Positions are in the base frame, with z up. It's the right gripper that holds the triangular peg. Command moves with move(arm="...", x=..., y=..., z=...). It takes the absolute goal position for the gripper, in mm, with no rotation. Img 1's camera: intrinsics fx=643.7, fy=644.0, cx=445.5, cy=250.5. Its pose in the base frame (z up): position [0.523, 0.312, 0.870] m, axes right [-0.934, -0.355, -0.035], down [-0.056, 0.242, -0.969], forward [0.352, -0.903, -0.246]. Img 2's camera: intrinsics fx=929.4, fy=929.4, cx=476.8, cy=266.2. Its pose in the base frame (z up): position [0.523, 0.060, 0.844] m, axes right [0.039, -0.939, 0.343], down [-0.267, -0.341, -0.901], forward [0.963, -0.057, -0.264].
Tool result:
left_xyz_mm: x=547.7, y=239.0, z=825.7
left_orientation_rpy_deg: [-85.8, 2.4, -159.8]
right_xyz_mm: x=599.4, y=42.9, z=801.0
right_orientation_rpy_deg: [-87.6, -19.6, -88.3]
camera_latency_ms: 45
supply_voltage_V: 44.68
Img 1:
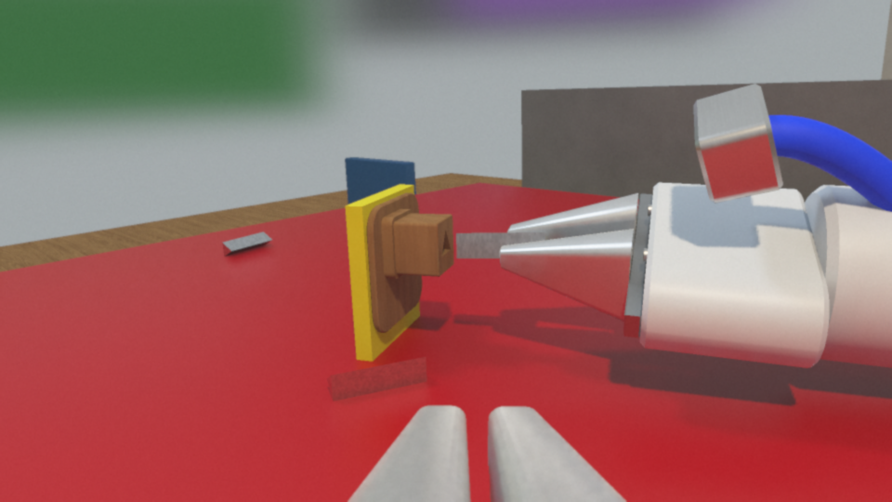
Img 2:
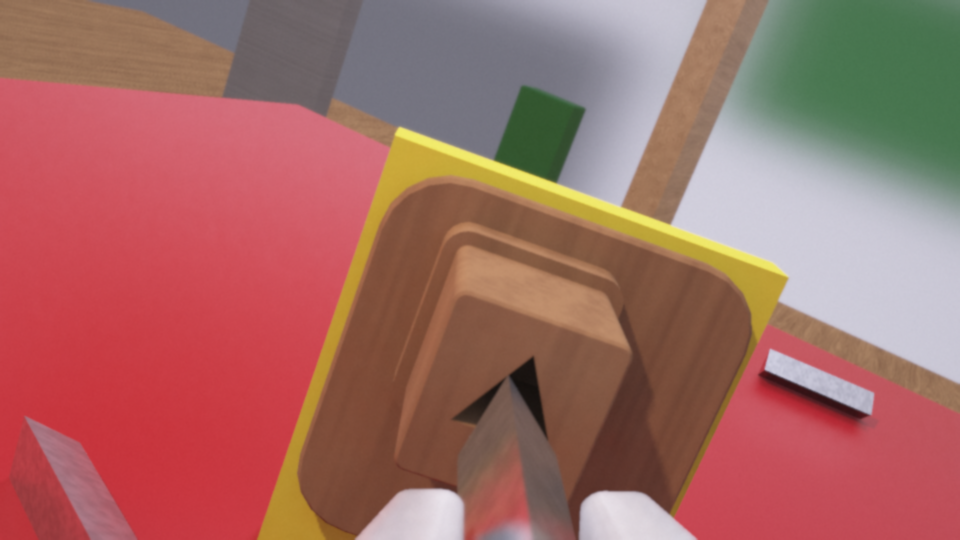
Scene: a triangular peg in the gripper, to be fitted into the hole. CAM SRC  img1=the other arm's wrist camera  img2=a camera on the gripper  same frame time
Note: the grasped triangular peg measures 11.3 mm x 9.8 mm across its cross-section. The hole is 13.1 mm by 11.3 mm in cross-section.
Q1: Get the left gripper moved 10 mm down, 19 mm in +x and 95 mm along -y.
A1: move(arm="left", x=566.7, y=144.0, z=815.7)

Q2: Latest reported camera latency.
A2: 45 ms
